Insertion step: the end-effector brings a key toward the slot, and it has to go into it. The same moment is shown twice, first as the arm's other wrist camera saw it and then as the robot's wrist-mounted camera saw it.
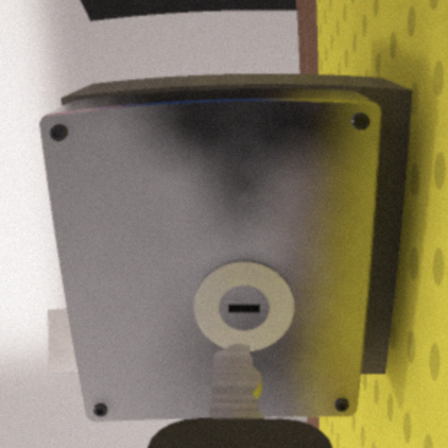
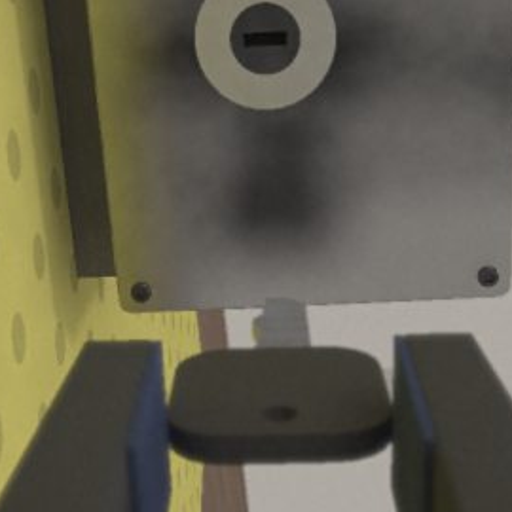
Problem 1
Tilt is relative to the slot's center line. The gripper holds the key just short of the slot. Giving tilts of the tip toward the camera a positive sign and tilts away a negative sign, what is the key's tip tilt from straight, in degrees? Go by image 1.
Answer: +2°
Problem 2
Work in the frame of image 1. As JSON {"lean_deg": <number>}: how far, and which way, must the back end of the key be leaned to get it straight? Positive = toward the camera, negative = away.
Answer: {"lean_deg": 2}
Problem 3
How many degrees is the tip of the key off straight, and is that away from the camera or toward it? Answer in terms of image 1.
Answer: 2°, toward the camera
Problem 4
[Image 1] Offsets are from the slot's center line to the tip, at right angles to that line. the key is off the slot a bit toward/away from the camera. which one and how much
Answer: toward, 28.2 mm
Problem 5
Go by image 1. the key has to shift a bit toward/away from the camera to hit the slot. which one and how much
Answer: away, 28.2 mm
